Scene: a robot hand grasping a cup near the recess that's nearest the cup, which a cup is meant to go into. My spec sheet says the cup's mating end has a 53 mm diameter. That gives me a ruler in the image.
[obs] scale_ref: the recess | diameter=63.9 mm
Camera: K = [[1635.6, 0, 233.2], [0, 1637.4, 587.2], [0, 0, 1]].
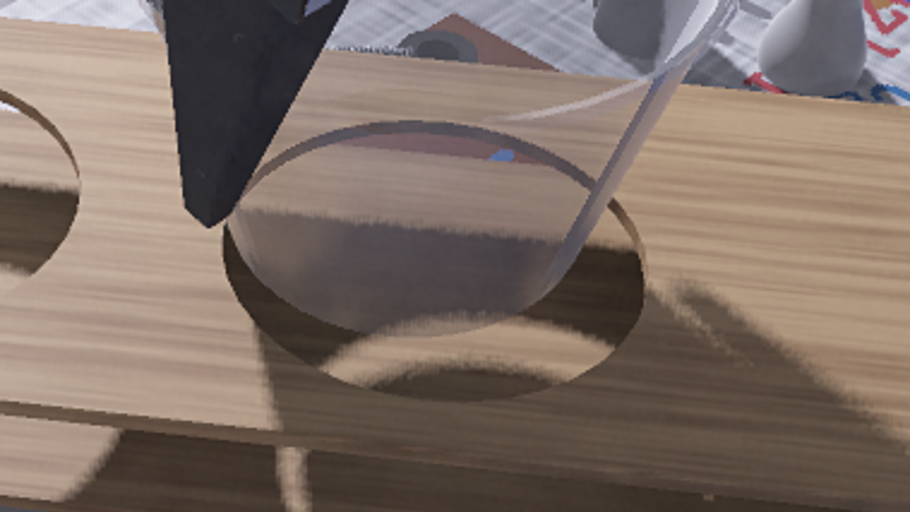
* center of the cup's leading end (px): [405, 206]
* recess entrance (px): [434, 249]
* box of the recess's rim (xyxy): [222, 120, 647, 401]
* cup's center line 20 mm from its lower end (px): [415, 97]
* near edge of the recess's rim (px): [413, 398]
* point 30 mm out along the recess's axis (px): [462, 76]
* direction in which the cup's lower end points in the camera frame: [0.01, 0.56, 0.83]
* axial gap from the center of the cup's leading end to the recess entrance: 4 mm
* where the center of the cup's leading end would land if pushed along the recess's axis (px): [401, 230]

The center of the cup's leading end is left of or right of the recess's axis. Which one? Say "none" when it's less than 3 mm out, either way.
left

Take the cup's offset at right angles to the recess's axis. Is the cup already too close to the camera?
No

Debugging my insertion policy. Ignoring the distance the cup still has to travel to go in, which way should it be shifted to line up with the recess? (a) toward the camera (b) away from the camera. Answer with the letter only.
a

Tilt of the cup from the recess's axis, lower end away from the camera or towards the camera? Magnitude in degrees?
4 deg away

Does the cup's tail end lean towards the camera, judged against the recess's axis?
yes

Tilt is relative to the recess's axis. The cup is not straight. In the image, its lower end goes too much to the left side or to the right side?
right
